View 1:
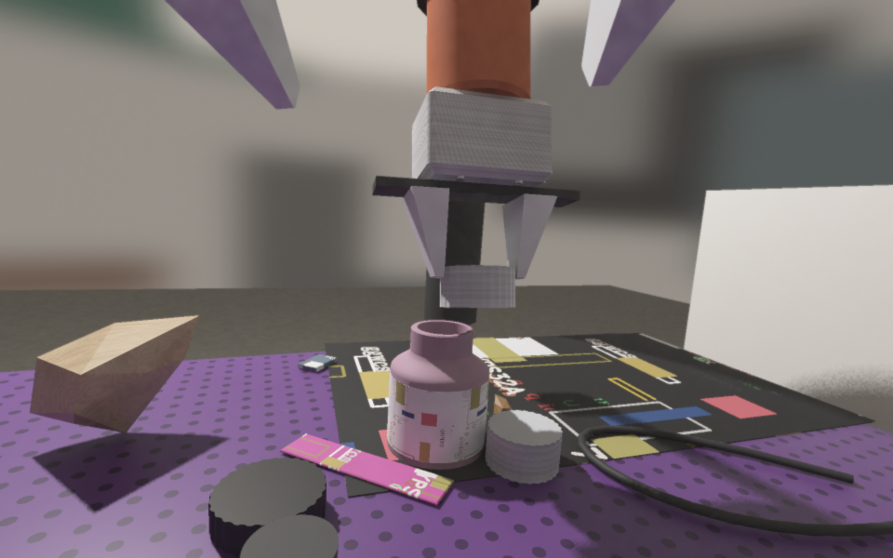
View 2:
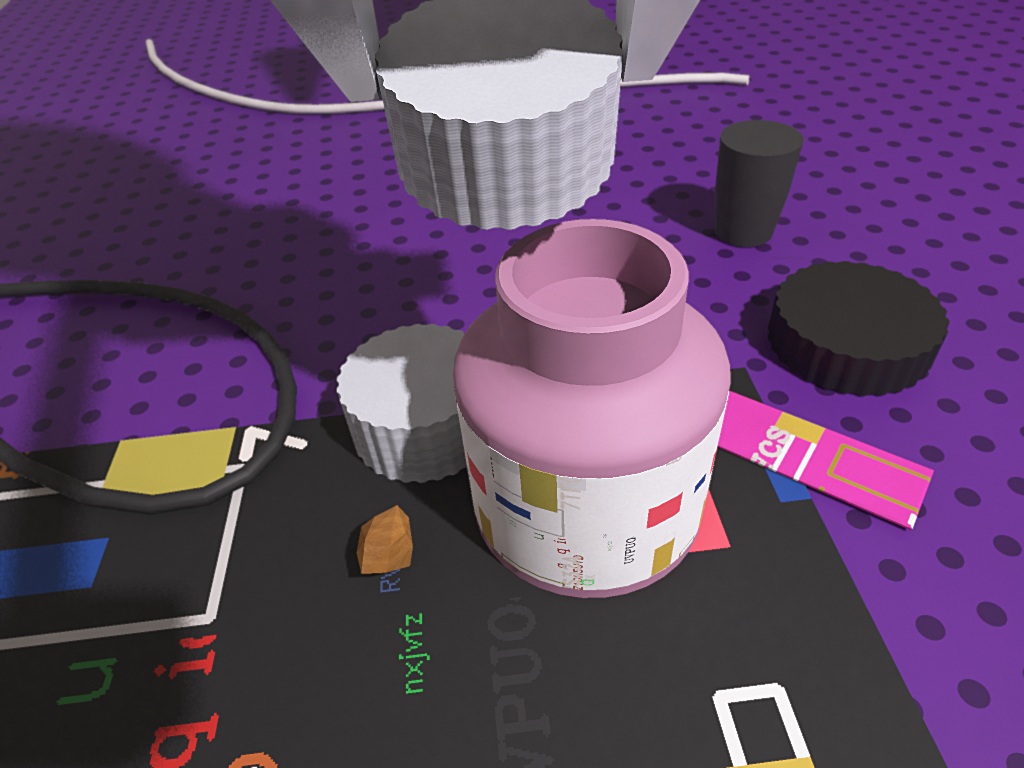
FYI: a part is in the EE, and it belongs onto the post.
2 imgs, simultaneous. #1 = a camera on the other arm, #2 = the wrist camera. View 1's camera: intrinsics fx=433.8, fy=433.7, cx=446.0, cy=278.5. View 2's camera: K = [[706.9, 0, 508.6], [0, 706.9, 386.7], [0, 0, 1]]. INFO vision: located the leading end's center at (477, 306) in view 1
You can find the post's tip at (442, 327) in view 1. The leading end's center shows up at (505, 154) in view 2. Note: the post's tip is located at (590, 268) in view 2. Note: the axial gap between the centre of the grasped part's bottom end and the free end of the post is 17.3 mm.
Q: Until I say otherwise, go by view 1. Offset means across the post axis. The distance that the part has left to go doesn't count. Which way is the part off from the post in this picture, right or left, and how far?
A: Right, 20 mm

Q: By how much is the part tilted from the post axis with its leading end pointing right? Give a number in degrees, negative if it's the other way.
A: 4

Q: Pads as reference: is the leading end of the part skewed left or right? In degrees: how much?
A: 0°

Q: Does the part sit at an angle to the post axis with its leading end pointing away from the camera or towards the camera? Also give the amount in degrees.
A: towards, 11°

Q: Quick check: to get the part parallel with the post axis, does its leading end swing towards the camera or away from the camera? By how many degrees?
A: away, 11°

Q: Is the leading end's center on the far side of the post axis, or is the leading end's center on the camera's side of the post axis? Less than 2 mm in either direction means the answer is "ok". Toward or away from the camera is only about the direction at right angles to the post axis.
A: camera's side

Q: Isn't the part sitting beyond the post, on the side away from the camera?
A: No
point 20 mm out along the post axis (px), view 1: (444, 296)
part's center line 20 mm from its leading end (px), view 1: (477, 273)
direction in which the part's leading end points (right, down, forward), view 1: [0.00, 1.00, -0.05]
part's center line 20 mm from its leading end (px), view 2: (499, 62)
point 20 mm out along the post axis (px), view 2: (592, 178)
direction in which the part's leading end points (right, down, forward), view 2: [0.05, 0.56, 0.83]
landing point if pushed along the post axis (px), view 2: (510, 227)
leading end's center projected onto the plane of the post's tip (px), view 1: (475, 335)
